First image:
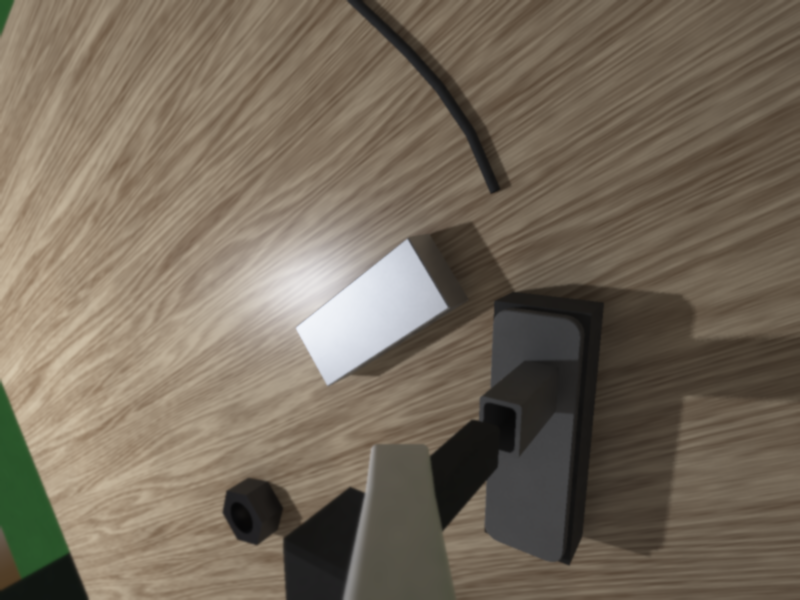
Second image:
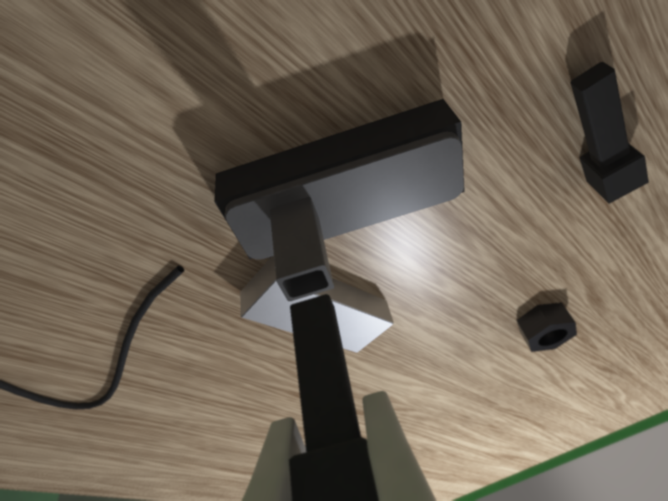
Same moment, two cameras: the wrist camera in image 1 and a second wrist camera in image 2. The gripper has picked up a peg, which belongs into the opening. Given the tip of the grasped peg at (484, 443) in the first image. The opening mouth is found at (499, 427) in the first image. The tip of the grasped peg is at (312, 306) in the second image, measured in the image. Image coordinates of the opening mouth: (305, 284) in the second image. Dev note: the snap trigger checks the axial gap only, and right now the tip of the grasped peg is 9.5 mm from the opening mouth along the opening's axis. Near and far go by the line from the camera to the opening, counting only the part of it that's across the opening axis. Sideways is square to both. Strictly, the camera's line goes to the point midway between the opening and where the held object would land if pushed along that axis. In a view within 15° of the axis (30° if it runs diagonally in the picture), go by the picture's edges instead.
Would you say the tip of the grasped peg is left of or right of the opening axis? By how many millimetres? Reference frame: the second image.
Right, 1.0 mm

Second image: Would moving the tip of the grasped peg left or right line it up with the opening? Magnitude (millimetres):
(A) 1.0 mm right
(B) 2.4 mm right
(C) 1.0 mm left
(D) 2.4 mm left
C

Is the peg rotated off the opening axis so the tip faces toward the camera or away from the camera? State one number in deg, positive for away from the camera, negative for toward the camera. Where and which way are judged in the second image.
0

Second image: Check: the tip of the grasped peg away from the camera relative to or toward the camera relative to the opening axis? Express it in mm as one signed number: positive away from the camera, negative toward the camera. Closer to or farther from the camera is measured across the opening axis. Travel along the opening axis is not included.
0.2
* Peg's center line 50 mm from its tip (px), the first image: (378, 550)
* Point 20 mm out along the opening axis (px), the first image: (469, 458)
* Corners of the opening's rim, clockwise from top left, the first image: (483, 400), (516, 409), (514, 454), (482, 444)
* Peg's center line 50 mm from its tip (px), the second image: (339, 474)
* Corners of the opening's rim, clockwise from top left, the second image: (280, 281), (321, 268), (329, 286), (290, 298)
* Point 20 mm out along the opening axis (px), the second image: (313, 334)
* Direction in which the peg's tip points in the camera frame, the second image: [-0.16, -0.70, 0.70]
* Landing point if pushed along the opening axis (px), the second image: (308, 284)
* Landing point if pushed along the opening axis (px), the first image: (497, 429)

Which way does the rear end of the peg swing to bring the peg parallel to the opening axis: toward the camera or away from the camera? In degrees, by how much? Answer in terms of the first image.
0°
